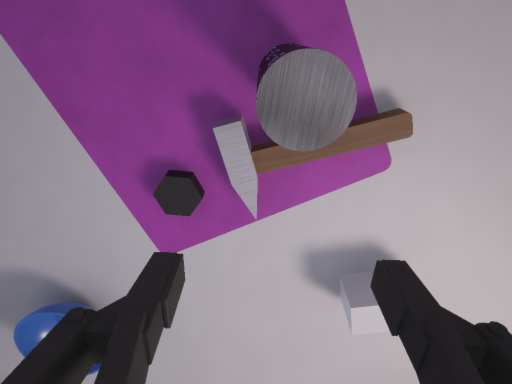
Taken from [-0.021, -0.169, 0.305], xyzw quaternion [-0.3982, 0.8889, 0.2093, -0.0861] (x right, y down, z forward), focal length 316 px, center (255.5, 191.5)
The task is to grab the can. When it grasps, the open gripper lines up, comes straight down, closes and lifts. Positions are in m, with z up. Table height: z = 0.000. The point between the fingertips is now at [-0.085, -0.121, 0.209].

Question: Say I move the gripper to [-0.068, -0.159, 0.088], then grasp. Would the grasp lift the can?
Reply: Yes

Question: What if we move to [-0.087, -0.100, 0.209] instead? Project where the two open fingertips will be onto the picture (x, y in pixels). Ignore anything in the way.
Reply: [152, 296] and [330, 302]

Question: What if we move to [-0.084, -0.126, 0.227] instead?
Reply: [179, 291] and [399, 299]

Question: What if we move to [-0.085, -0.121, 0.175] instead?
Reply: [200, 219] and [350, 224]

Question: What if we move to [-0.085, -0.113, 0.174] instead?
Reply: [187, 229] and [334, 234]

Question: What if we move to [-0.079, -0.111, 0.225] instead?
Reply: [140, 301] and [350, 309]

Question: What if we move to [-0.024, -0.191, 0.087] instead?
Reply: [231, 10] and [351, 15]

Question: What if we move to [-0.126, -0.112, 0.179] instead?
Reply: [243, 285] and [383, 290]

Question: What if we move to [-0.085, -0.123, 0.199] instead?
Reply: [192, 248] and [367, 254]
